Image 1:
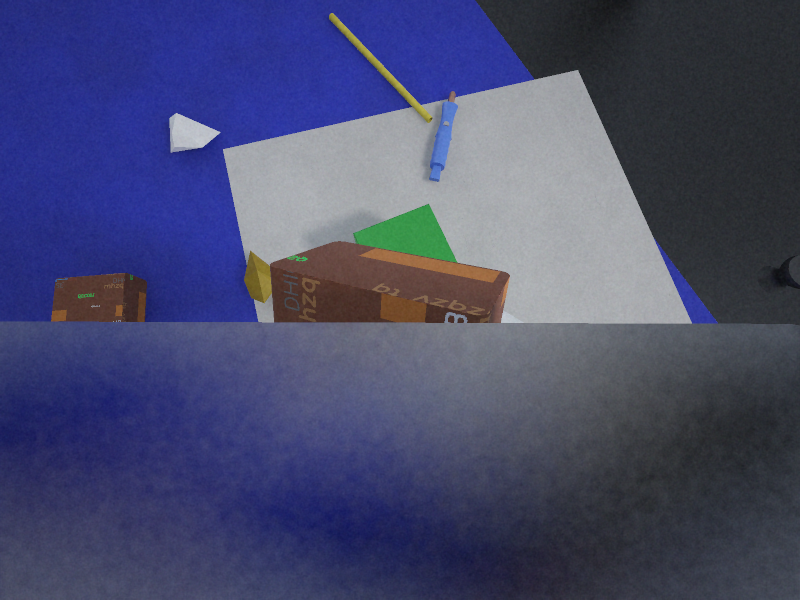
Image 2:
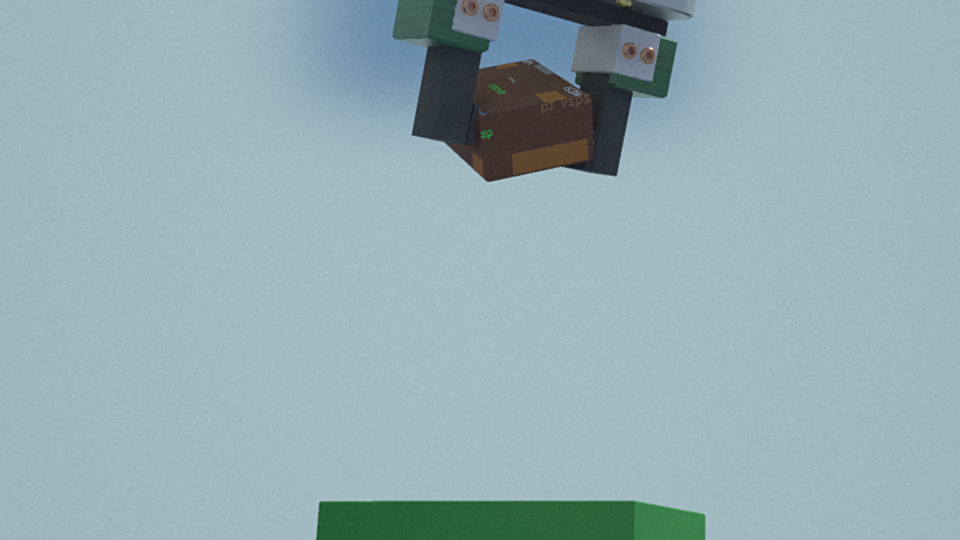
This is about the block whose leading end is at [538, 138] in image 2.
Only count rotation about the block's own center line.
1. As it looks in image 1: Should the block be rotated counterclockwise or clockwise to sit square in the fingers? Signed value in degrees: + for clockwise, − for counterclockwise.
-24
